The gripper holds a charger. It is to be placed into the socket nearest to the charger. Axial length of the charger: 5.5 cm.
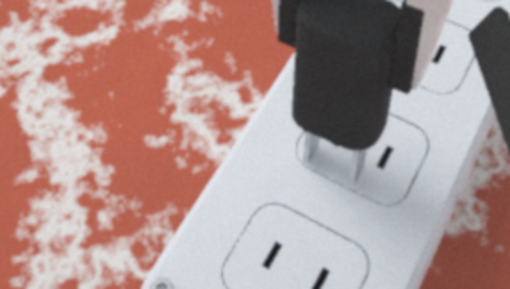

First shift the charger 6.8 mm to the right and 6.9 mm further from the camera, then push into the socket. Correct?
No. Tilt the charger's back end 8 degrees nearer to the camera, pivoting on its tip. Then make that move, and push it straight in.
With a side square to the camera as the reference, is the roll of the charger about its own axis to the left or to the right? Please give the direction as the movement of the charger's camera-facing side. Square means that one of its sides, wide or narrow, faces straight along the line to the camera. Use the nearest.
left
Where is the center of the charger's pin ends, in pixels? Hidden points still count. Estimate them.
[333, 165]
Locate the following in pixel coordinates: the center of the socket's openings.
[362, 146]
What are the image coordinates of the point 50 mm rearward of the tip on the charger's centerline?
[349, 27]
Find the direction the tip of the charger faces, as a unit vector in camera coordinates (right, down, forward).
[-0.04, 0.77, 0.64]
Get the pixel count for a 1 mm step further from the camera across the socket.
3.5
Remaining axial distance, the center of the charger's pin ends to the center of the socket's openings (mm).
0.7 mm
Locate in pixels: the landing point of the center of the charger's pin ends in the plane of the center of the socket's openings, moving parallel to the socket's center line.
[333, 166]
